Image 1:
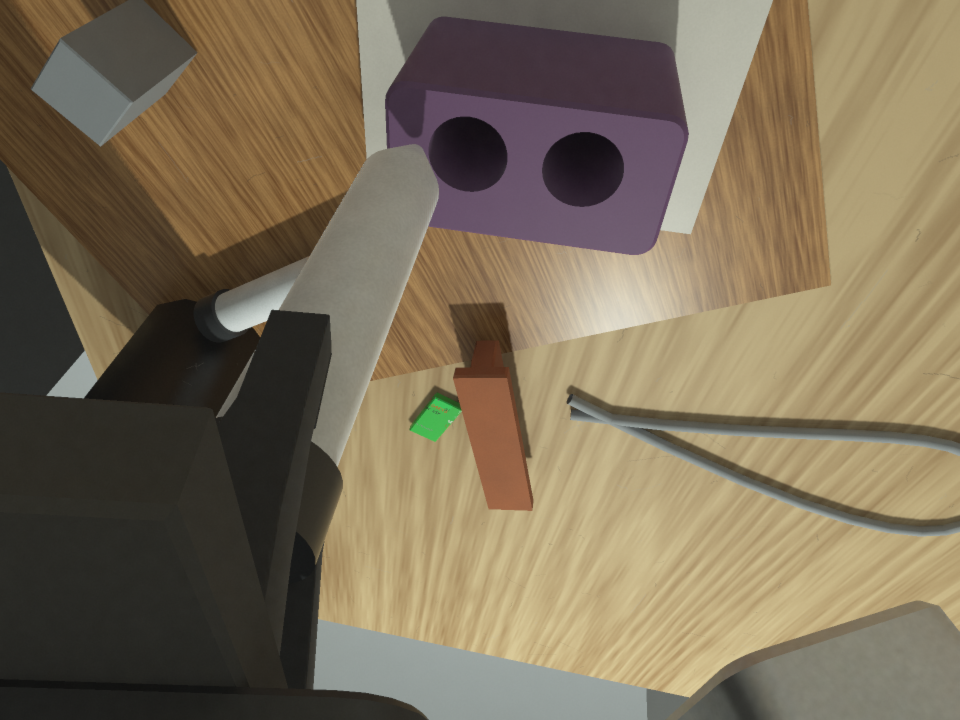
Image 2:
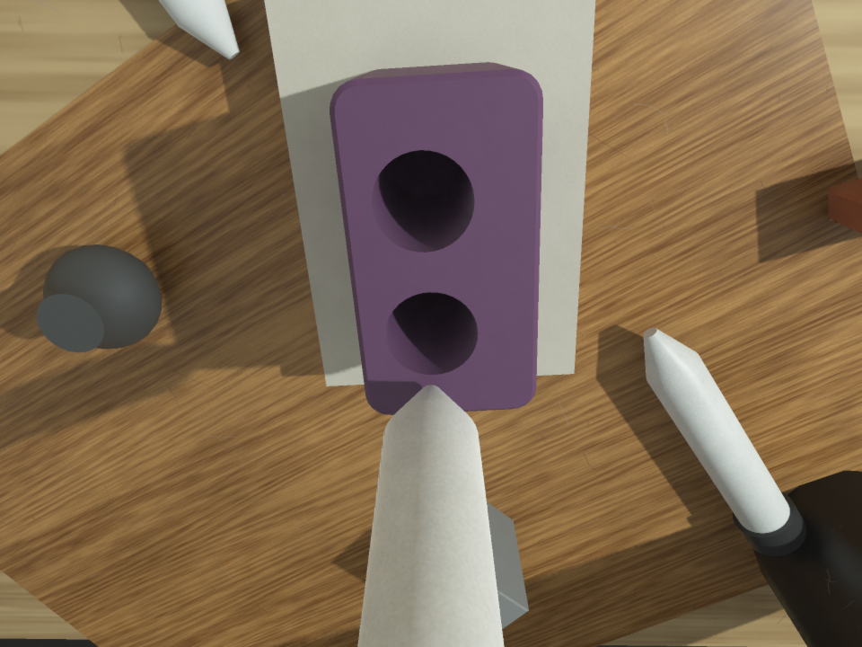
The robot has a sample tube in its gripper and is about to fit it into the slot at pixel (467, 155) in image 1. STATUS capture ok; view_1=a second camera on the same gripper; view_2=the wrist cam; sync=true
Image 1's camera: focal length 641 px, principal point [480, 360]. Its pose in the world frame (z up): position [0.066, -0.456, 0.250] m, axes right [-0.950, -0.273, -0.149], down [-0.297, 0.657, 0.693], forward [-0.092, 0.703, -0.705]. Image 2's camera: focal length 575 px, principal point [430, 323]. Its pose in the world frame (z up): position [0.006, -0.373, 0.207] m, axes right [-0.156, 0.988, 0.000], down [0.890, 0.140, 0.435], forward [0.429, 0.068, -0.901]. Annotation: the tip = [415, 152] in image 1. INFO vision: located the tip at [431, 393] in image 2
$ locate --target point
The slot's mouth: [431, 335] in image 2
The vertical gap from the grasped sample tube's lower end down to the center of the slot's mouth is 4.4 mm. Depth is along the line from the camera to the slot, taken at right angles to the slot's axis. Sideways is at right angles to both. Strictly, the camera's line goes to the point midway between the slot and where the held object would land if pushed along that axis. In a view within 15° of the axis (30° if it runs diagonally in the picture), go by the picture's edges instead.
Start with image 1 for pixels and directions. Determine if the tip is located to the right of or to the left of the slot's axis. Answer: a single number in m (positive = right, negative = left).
-0.014
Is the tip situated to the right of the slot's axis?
no
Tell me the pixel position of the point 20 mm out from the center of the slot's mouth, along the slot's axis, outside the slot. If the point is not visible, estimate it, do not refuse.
[455, 190]
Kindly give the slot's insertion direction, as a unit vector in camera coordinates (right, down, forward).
[0.15, -0.69, 0.71]
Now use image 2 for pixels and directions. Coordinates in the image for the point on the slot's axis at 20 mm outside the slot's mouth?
[431, 376]
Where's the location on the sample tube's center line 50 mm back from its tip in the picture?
[431, 548]
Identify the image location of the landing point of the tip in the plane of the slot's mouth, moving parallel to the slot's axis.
[431, 384]
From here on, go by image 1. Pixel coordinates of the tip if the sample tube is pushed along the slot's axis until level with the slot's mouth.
[418, 145]
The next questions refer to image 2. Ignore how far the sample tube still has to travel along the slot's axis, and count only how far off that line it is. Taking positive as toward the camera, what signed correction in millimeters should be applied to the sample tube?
+15 mm
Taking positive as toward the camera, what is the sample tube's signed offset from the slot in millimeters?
-15 mm
